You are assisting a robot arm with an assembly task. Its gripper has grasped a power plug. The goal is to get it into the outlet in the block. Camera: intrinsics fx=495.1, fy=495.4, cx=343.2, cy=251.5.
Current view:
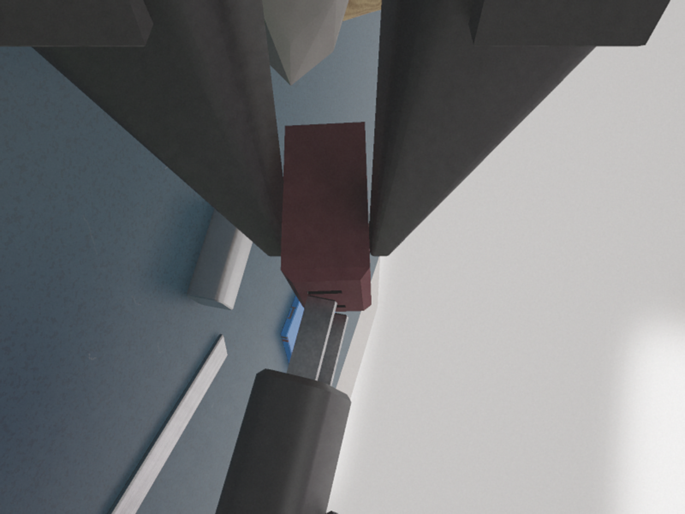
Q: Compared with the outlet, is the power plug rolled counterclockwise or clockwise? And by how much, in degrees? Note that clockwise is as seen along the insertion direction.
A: counterclockwise, 8 degrees

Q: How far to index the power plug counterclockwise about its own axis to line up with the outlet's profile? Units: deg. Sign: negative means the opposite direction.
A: -8

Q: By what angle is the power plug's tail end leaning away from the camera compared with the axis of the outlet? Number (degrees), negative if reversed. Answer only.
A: 2

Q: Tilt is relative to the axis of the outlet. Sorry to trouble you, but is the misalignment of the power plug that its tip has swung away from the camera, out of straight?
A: No

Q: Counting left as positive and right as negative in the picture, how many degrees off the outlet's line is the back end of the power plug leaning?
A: 15°

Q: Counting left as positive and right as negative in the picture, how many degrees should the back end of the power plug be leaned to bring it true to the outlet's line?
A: -15°

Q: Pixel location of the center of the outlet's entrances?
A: (327, 299)

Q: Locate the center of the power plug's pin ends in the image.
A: (329, 305)

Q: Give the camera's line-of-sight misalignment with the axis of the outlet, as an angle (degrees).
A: 76 degrees

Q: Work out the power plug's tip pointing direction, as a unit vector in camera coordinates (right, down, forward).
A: [0.24, -0.92, 0.31]

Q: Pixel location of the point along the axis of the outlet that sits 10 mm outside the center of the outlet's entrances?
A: (327, 344)

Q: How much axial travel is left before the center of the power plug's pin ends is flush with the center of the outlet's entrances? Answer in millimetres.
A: 1.3 mm

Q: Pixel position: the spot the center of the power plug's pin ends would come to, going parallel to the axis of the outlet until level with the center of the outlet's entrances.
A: (329, 300)
